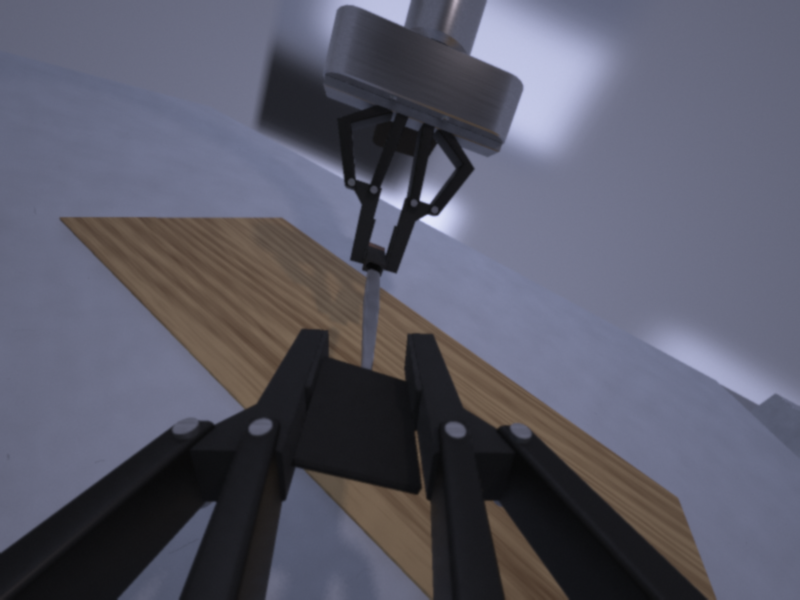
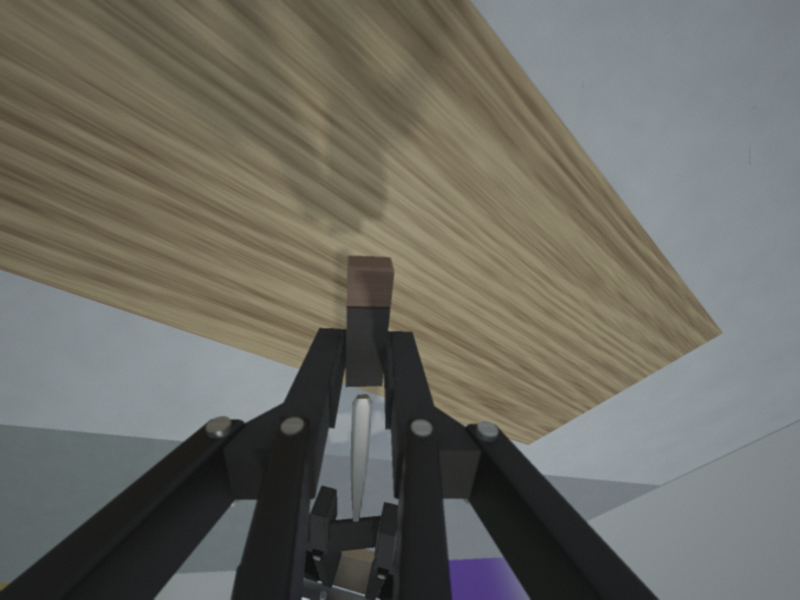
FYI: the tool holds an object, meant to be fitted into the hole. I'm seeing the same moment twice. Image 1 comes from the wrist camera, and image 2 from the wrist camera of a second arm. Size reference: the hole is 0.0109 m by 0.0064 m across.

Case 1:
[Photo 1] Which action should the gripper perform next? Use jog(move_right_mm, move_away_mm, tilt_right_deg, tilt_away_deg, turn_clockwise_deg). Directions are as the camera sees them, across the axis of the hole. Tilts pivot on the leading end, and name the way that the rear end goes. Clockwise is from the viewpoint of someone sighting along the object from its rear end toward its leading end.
jog(-0.2, 0.3, 0, 0, 0)
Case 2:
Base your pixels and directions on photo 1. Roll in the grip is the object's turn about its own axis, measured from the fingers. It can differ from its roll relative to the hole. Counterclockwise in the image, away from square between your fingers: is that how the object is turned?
No
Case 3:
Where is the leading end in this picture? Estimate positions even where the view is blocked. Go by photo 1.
[373, 272]
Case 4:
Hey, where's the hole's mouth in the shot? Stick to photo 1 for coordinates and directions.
[373, 267]
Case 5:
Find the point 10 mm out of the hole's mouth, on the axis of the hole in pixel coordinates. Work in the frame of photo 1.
[373, 272]
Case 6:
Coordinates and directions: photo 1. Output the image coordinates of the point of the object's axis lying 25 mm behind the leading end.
[372, 285]
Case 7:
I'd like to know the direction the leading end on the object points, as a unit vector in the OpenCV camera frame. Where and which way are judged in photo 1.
[-0.06, -0.39, 0.92]
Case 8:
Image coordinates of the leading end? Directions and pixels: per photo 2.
[362, 396]
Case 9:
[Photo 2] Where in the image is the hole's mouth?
[363, 377]
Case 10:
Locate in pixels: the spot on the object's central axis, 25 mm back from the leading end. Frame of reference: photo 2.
[360, 434]
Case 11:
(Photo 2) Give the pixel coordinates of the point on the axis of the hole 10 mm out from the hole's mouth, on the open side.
[362, 394]
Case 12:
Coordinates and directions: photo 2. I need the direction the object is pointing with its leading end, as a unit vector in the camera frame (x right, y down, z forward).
[0.10, -0.84, -0.53]
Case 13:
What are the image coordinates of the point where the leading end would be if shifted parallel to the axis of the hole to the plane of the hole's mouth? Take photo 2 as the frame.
[363, 378]
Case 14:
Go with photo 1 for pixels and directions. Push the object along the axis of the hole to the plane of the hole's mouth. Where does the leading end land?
[373, 267]
